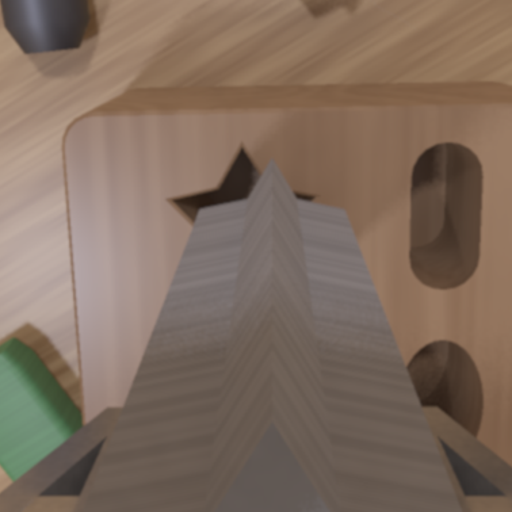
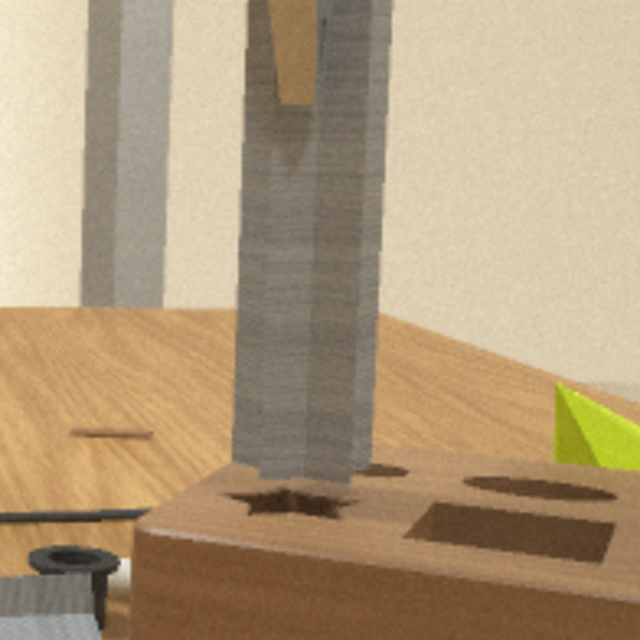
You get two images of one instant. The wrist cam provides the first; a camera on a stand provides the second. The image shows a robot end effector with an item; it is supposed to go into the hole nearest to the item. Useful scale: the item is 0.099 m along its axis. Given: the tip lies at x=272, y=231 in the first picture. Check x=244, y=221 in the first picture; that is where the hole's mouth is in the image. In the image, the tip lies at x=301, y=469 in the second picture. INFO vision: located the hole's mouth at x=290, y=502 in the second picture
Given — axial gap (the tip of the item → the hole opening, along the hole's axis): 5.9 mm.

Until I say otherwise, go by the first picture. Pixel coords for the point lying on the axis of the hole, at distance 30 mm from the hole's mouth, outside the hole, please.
x=240, y=268
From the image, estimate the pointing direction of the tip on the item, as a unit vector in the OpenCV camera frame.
[0.00, -0.21, 0.98]
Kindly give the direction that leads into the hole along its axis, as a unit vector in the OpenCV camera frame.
[-0.02, -0.21, 0.98]
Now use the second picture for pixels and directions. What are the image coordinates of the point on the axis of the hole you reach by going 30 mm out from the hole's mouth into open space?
x=297, y=356
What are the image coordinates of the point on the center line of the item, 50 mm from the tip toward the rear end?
x=311, y=226
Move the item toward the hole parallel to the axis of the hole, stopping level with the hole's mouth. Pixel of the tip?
x=300, y=497
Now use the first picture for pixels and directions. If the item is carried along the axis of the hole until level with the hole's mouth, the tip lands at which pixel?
x=271, y=224
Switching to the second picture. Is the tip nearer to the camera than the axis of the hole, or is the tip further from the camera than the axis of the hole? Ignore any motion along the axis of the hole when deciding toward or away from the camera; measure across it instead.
further
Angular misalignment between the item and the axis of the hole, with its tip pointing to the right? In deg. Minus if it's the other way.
0
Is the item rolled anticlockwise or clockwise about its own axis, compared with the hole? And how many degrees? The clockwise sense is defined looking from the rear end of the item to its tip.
clockwise, 1°
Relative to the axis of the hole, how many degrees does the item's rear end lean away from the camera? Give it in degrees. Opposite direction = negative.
-1
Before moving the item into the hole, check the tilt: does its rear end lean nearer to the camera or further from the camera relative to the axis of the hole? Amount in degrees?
nearer, 1°
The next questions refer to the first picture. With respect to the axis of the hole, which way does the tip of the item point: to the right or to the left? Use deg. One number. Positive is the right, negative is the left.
1
